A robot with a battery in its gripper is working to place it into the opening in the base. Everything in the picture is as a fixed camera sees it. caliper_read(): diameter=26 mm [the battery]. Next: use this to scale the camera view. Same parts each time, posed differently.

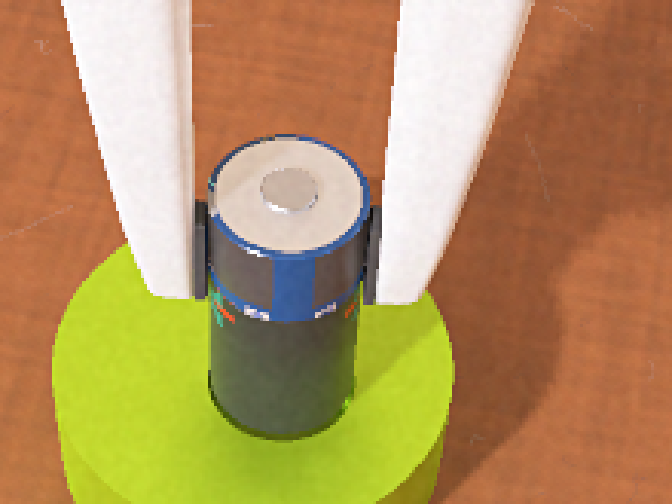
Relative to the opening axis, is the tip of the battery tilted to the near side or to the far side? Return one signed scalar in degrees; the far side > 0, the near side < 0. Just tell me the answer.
0
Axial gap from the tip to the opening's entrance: 1.5 mm

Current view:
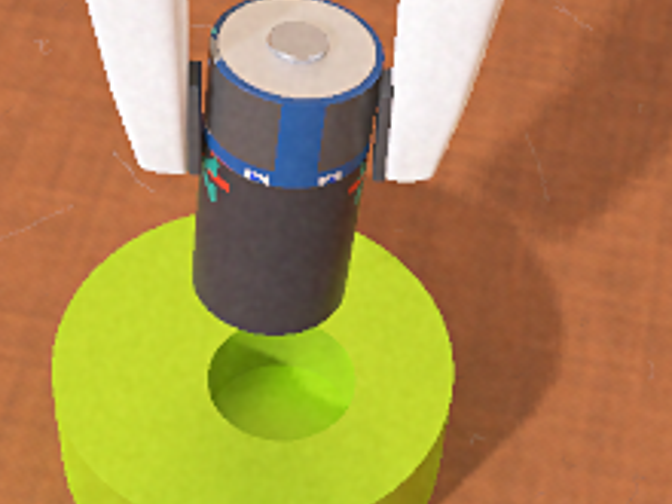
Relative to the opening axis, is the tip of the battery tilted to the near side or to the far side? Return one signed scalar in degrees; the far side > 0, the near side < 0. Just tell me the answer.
-6
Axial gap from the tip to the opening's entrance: 29.1 mm
